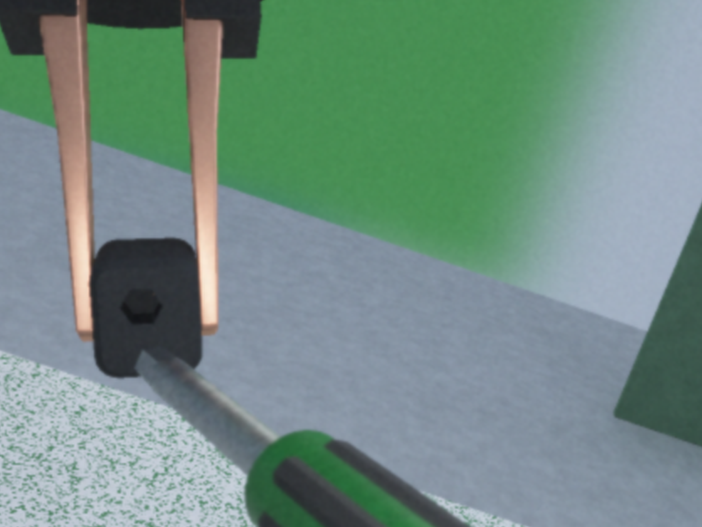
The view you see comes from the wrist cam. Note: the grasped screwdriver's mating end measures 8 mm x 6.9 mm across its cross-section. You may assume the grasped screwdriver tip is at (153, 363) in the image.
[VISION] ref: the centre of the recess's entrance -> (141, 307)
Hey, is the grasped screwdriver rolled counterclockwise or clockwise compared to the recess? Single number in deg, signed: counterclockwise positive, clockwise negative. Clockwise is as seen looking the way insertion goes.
2
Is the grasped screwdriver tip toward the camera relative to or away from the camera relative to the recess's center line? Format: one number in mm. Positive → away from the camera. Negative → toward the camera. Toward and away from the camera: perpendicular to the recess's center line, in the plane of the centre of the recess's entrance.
9.0
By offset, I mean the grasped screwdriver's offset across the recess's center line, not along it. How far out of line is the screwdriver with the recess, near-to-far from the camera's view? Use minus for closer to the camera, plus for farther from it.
+9.0 mm
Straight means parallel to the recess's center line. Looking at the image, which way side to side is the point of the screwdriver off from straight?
Left
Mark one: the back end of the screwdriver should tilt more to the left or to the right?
left
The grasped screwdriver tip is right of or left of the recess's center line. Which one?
Right
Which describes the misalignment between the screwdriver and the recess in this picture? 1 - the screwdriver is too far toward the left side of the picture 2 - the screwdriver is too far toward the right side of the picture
2
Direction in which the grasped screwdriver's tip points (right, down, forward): [-0.55, -0.23, 0.80]
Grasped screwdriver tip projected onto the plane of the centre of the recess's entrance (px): (154, 350)
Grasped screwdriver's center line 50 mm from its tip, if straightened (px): (149, 457)
